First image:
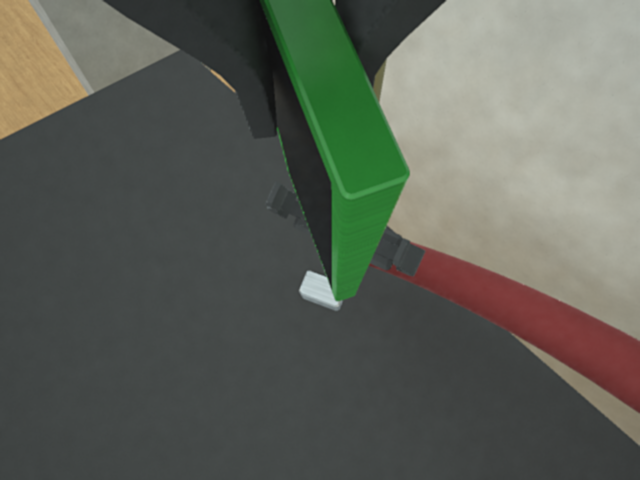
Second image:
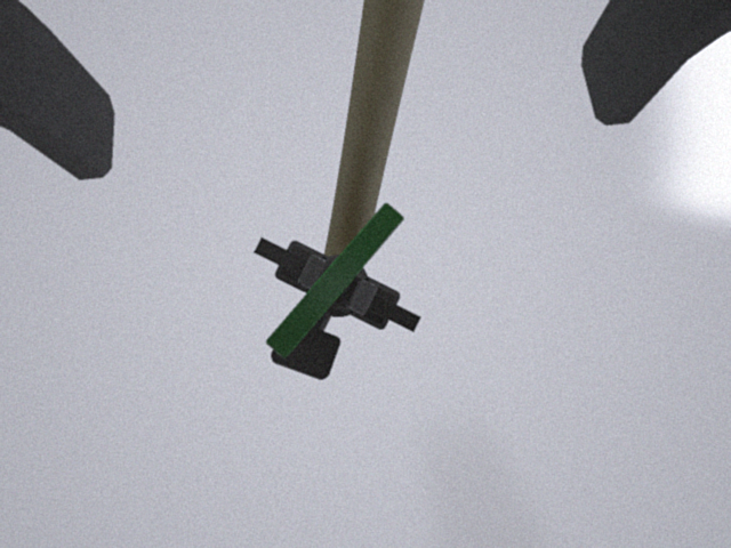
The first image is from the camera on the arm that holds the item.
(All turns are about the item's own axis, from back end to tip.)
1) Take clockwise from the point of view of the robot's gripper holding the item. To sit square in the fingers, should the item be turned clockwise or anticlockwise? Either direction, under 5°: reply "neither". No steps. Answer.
clockwise
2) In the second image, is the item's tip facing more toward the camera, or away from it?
toward
